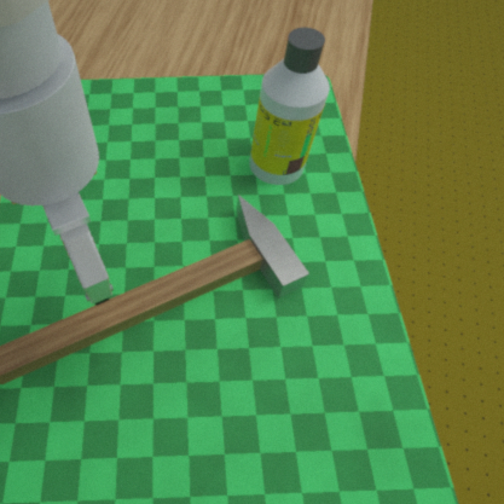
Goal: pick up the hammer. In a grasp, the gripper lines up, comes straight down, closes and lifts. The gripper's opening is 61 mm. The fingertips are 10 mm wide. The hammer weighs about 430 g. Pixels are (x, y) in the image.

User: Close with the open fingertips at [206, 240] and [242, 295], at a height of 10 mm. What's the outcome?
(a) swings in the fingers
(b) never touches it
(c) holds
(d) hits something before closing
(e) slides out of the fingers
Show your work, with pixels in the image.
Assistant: Way in: clear.
The fingers overlap it by 9 mm from their tips.
Width at the pads: 22 mm
Once gripped, the pads press on it head-on.
Weight: about 430 g
Center of mass: [251, 257], 26 mm horizontally from the middle of where it's gripped
The pads can hold that.
Answer: c
